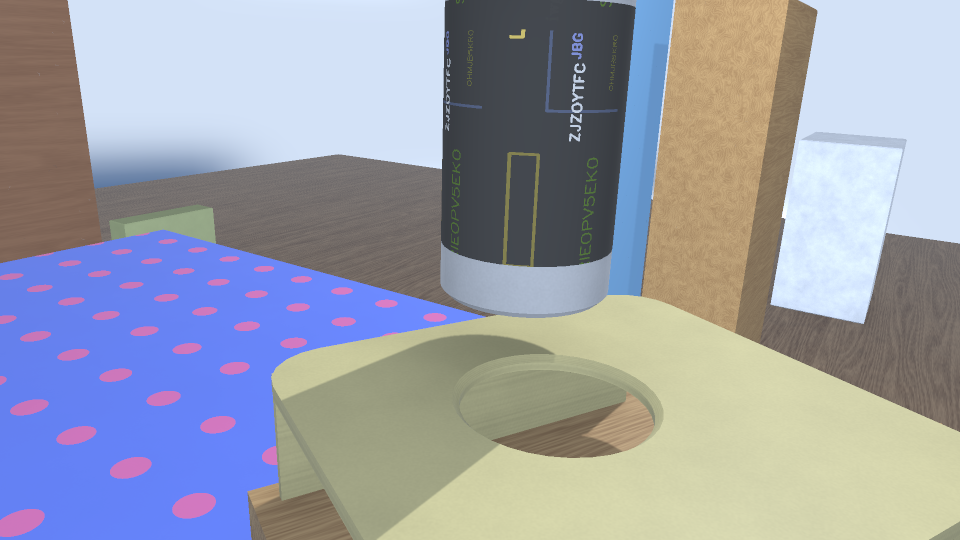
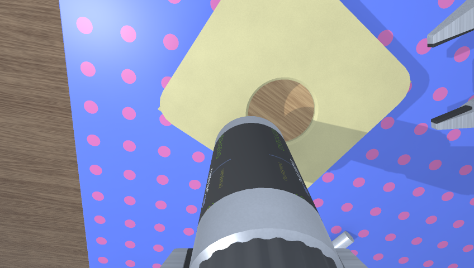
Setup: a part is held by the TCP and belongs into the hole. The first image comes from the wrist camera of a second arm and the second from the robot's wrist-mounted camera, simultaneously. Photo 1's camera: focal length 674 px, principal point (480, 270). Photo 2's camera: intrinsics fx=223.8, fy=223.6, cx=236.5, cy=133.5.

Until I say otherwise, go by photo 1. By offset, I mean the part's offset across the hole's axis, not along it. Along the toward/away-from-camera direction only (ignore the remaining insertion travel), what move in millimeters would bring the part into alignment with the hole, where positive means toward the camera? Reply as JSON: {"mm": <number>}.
{"mm": 31}
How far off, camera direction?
31 mm too far from the camera.
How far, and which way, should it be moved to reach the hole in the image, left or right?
12 mm right
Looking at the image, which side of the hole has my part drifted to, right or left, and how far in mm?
Left, 12 mm
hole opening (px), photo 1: (556, 398)
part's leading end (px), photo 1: (523, 289)
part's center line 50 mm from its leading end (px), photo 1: (532, 128)
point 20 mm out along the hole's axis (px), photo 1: (561, 332)
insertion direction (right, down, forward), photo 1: [-0.03, 0.95, 0.30]
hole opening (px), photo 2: (281, 114)
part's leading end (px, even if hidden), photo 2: (249, 148)
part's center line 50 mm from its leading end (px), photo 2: (254, 189)
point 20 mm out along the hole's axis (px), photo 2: (286, 122)
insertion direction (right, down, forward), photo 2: [0.00, -0.40, 0.92]
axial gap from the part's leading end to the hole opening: 21 mm
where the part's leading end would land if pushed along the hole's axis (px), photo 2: (248, 136)
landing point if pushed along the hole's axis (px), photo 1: (520, 349)
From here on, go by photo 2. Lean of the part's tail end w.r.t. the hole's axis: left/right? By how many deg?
0 degrees
